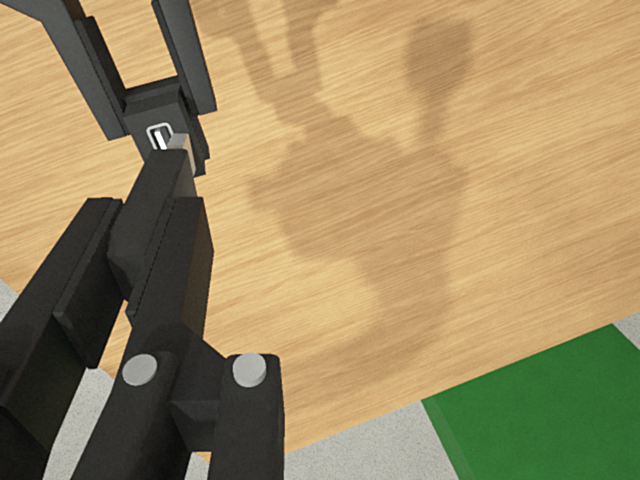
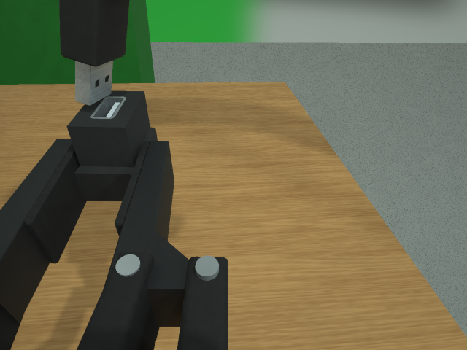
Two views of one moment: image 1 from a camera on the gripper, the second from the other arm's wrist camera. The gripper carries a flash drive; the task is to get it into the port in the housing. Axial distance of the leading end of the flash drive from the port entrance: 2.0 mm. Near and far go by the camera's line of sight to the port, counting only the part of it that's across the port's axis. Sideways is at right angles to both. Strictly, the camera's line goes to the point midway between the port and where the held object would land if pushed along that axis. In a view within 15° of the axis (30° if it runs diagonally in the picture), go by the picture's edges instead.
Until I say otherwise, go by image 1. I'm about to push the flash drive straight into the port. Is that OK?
Not yet. Swing the flash drive's back end 10° right and 11° towards the camera, pivoting on its tip. Roll it 11° counterclockwise, as seen from its back end. Shift the flash drive 5.0 mm left. Then slide it straight in.
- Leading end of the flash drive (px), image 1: (184, 151)
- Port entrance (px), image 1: (166, 147)
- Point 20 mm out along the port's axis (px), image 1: (163, 177)
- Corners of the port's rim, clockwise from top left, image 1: (148, 129), (166, 124), (183, 164), (166, 169)
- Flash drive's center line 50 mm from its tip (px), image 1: (135, 279)
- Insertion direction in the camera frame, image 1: [-0.24, -0.55, 0.80]
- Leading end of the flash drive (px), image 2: (94, 97)
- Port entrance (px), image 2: (109, 107)
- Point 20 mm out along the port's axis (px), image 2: (92, 34)
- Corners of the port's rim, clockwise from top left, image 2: (107, 97), (124, 97), (111, 117), (92, 117)
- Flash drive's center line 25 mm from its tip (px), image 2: (96, 3)
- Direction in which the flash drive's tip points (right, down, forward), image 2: [-0.25, 0.81, 0.52]
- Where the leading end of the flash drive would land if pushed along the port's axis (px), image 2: (95, 103)
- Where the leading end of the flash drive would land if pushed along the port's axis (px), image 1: (184, 149)
